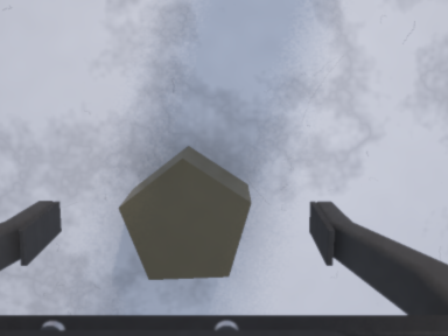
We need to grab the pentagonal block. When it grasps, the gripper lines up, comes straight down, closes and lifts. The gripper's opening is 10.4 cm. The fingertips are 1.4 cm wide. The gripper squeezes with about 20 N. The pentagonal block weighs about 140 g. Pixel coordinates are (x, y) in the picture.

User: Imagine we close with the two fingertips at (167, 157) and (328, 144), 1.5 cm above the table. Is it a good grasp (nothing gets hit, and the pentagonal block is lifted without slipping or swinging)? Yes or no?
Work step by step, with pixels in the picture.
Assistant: Way in: a finger hits the pentagonal block at (159, 176).
Answer: No
